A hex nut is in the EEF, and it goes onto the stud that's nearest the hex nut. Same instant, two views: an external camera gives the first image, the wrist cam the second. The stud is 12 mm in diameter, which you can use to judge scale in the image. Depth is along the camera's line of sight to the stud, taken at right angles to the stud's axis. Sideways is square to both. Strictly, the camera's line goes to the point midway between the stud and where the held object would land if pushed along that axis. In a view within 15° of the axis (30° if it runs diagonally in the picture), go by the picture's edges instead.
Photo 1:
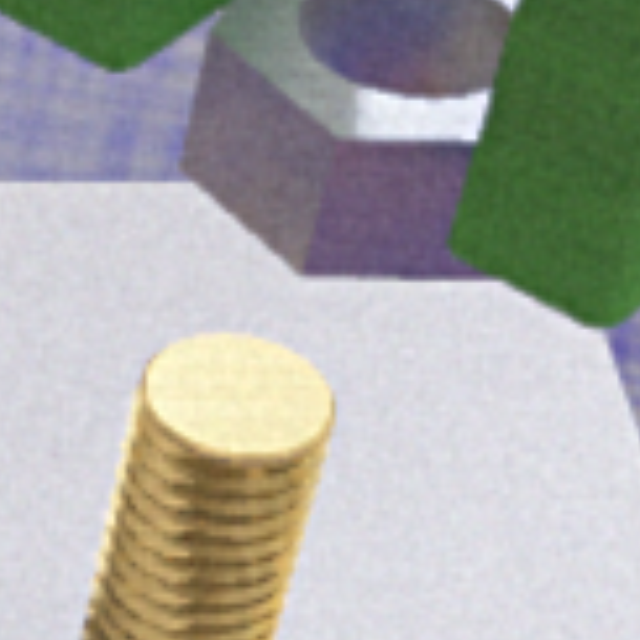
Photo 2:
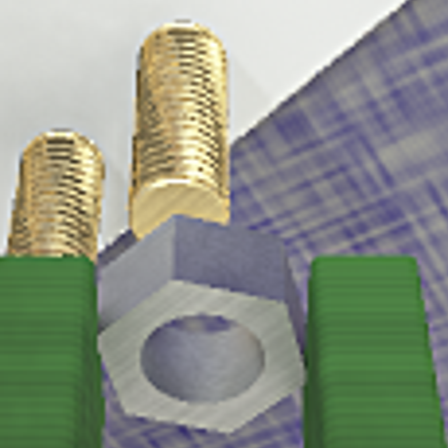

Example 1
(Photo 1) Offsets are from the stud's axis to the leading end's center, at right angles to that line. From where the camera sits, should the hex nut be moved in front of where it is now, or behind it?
in front

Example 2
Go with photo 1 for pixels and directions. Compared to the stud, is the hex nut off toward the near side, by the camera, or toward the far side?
Toward the far side, 2.0 mm.

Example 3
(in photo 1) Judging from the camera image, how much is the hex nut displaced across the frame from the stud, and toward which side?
4.4 mm toward the right

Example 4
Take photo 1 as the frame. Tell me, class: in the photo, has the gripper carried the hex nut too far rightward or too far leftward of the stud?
It has carried it too far rightward.

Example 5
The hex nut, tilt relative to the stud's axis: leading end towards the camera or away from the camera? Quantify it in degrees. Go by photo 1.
0.0°

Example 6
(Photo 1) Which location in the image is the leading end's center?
(374, 176)

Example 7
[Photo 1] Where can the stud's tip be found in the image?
(238, 392)

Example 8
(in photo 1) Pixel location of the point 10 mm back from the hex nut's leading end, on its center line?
(411, 34)

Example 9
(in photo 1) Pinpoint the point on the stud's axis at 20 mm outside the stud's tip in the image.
(303, 129)

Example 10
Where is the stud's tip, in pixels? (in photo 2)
(178, 220)

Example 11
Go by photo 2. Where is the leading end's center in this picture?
(203, 290)

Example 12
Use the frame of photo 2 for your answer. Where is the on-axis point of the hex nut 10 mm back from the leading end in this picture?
(202, 358)

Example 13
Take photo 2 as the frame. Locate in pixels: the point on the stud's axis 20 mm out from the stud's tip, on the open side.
(174, 342)

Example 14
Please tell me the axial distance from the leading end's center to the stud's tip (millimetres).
16.2 mm

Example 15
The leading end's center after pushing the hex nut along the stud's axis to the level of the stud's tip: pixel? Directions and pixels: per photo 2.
(203, 194)

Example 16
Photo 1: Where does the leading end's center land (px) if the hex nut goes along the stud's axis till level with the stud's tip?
(317, 387)
